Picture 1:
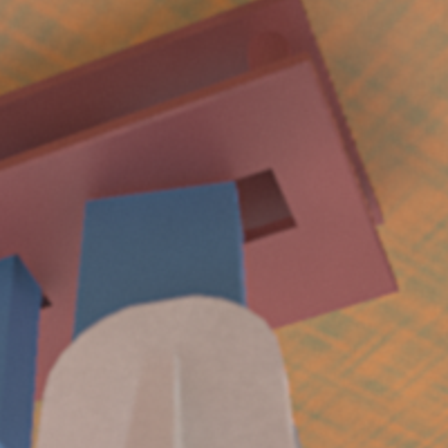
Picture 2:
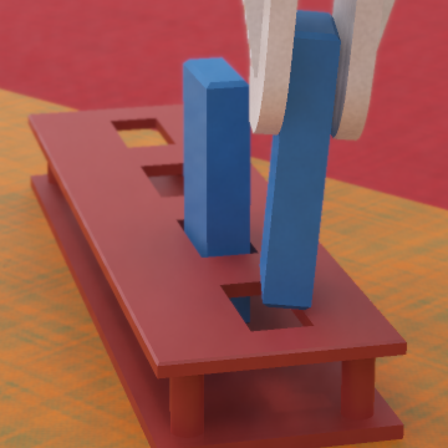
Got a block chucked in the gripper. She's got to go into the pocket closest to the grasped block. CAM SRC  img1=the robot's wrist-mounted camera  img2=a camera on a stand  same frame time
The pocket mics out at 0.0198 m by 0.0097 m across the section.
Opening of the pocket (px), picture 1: (206,223)
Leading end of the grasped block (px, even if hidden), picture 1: (164,212)
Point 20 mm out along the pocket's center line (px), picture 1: (215,344)
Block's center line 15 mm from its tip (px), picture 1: (163,292)
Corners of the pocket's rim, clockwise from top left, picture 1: (114,220), (271,167), (298,226), (146,275)
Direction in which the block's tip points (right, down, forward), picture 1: [0.00, -0.67, 0.75]
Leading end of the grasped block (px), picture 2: (284,290)
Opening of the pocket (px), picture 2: (265,304)
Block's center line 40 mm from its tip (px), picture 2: (311,38)
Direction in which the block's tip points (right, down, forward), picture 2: [-0.08, 0.94, 0.32]
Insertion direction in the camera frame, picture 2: [0.01, 0.94, 0.34]
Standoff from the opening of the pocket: 0.5 mm
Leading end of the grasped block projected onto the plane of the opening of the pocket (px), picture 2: (284,293)
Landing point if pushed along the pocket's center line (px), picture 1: (164,209)
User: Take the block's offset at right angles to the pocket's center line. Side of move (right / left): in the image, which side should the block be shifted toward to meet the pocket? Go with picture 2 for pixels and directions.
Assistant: Left
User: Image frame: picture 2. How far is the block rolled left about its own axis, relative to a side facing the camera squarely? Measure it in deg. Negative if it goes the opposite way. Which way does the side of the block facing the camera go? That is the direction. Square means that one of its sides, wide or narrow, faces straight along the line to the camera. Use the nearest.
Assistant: -4
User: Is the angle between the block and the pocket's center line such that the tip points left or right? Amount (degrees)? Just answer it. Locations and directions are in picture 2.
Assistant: Left, 5°
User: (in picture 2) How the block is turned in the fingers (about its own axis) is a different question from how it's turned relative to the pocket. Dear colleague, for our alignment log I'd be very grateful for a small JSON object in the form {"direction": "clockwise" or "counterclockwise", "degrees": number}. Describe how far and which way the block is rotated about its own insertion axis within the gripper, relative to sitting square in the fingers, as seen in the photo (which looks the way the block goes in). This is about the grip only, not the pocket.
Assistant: {"direction": "clockwise", "degrees": 3}
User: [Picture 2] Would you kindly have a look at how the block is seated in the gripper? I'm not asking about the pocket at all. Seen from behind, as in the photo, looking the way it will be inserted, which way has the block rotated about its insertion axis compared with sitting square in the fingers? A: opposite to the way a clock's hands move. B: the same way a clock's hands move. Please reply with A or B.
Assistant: B
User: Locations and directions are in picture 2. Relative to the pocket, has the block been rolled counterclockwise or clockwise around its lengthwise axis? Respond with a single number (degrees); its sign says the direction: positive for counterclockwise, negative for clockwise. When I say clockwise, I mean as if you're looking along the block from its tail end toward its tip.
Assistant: -13
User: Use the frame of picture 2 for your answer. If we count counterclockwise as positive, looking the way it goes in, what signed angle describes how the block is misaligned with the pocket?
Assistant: -13°
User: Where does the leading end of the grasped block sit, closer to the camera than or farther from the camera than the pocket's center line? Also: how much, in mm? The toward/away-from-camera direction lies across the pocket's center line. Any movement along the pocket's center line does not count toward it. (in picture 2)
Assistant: Farther, 4.7 mm
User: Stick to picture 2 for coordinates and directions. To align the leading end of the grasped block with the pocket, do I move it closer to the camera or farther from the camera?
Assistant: Closer
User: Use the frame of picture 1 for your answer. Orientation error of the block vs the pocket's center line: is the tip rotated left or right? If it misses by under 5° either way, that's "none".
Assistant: none
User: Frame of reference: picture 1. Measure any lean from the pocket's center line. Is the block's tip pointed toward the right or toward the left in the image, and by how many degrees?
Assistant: Toward the right, 2°
